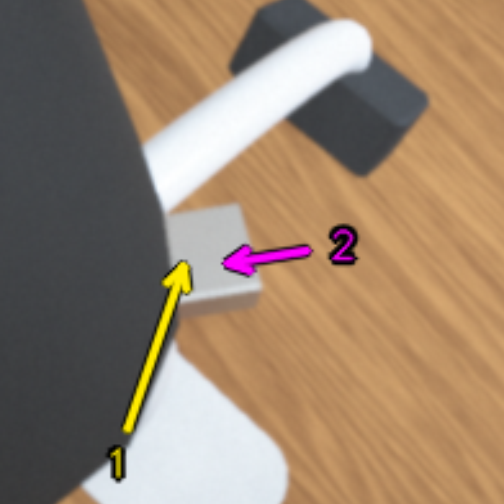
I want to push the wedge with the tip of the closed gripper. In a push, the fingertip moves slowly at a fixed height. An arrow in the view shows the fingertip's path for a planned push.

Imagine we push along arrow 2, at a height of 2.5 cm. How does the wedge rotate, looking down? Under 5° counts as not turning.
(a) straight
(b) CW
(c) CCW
a

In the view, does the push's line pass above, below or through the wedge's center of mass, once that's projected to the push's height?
Through it

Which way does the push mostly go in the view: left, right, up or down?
left
